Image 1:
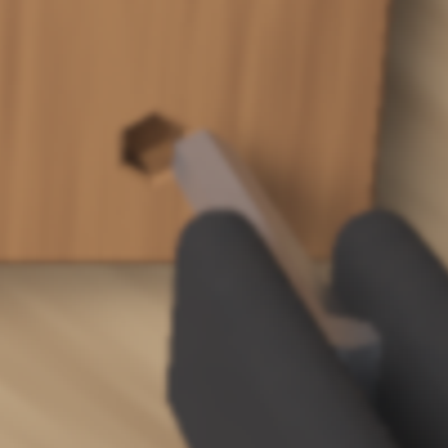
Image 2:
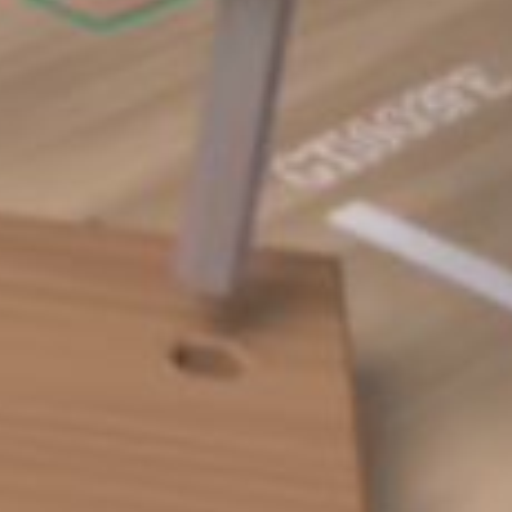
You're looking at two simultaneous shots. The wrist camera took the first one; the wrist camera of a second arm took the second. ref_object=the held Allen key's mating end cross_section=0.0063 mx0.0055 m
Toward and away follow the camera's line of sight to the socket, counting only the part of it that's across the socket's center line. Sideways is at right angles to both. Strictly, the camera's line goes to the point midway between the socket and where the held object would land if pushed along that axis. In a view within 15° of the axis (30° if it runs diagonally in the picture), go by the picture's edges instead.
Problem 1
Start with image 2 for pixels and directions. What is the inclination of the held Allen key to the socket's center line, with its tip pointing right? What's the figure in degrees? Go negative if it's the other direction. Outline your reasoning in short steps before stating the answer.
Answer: Tip at [208, 280]
20 mm back along its center line: [243, 78]
If it were straight, that would be at [250, 77]
The difference has a component of 6.9 px left
At about 11.96 px/mm, that's 6.9 / 11.96 = 0.6 mm
Its back end leans asin(0.6 / 20) = 2° that way, so its tip points right
=> 2

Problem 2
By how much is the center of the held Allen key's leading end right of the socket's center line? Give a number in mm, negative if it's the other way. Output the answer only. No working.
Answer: -1.5

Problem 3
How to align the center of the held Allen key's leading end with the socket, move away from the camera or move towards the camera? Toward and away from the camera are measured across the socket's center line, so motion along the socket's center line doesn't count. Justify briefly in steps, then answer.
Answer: Image 2: tip at [208, 280], socket at [209, 357]
Image 1: tip at [200, 157], socket at [155, 148]
Let g be the gap along the axis, d the offset away from image 2's camera, and s the offset to the right in image 2
s ≈ -1.5 mm
In image 2 it looks 6.6 mm out along the axis: 0.87 g + 0.5 d = 6.6
In image 1 it looks 3.4 mm across the axis (right is positive): 0.8 d - 0.61 s = 3.4
Solving: g = 5.8 mm, d = 3.1 mm
=> towards

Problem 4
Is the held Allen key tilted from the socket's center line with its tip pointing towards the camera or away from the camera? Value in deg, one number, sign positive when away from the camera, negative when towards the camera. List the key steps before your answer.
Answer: If it were straight, the held Allen key would be seen about 61° from end-on
It's seen about 60° from end-on
Its back end leans 61 - 60 = 1° towards the camera, so its tip points away from the camera
=> 1

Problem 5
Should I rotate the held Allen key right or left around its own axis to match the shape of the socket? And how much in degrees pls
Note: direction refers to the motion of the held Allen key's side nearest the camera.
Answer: right, 1°
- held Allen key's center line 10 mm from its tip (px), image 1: [221, 190]
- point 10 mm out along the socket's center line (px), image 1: [175, 183]
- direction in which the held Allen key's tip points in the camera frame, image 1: [0.04, -0.28, 0.96]
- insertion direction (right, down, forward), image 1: [0.02, -0.31, 0.95]
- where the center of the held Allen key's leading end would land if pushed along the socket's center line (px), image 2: [196, 336]
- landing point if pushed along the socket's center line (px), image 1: [188, 138]
